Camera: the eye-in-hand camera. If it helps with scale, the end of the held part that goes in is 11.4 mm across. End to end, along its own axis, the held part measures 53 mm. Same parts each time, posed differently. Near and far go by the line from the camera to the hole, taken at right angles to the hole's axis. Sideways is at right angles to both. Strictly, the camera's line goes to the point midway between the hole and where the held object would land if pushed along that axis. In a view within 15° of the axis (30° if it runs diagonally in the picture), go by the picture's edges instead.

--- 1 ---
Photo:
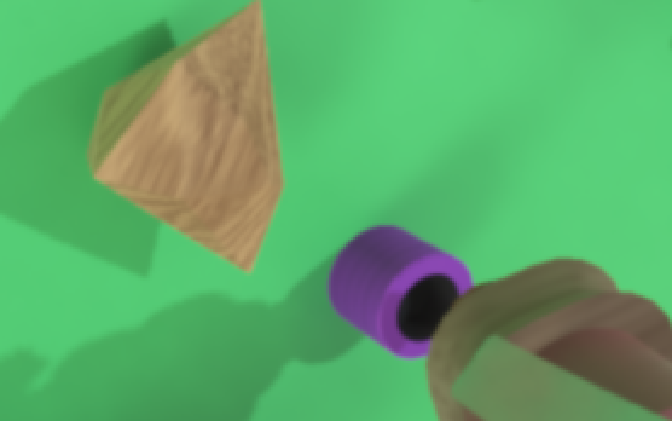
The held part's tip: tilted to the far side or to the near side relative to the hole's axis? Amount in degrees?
Far side, 16°
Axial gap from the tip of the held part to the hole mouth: 12.5 mm

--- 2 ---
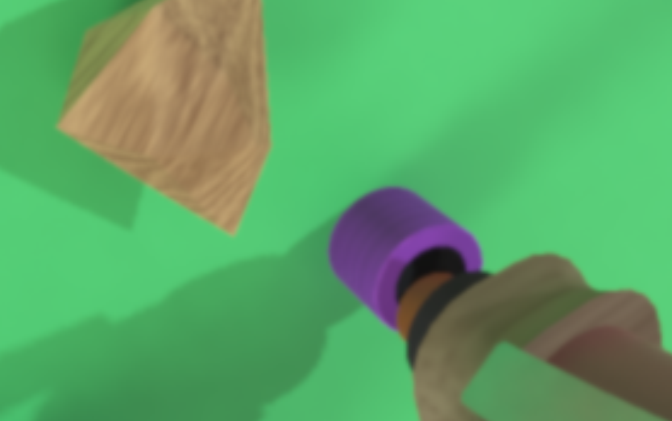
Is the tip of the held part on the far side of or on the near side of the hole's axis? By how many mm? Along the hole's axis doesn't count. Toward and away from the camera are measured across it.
Far side, 0.1 mm
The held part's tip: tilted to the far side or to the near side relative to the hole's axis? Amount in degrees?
0°
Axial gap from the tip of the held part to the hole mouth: 3.5 mm

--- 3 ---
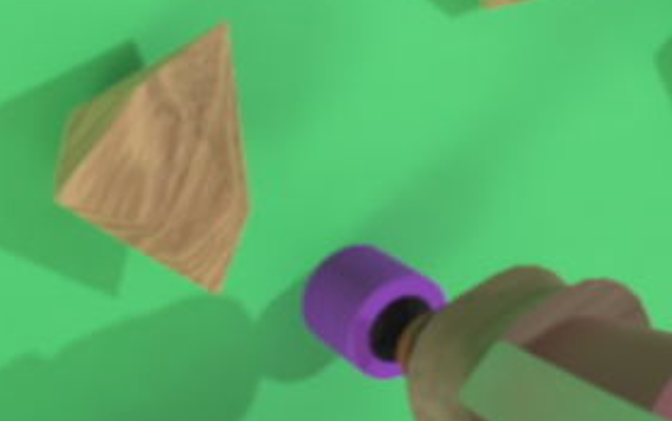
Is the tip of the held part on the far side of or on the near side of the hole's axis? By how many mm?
Near side, 3.5 mm
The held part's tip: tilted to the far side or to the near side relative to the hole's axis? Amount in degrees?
Far side, 10°
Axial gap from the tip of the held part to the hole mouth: 11.1 mm
